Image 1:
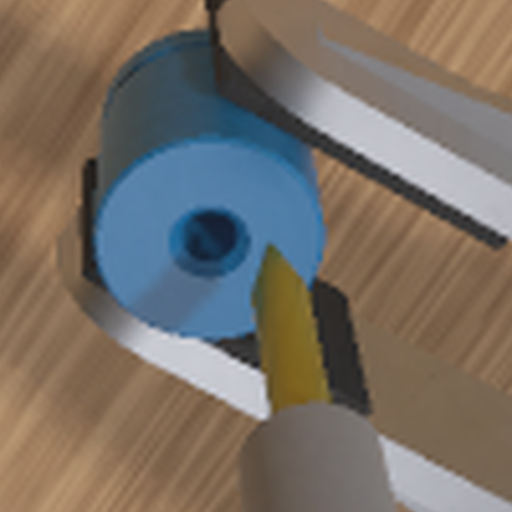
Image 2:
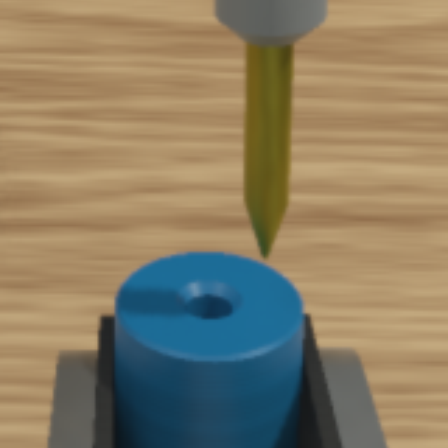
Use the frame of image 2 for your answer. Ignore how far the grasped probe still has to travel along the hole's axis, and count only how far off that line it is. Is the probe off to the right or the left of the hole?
It's off to the right.
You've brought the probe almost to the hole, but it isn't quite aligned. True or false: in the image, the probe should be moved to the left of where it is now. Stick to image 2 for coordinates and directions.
True
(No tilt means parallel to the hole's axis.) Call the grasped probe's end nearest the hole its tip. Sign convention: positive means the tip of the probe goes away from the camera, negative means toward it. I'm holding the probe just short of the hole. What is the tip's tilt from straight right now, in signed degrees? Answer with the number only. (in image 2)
5.2
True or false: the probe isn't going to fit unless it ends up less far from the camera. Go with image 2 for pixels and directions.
False
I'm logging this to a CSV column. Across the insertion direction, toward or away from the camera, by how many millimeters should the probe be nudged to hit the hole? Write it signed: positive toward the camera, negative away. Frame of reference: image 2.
-1.7
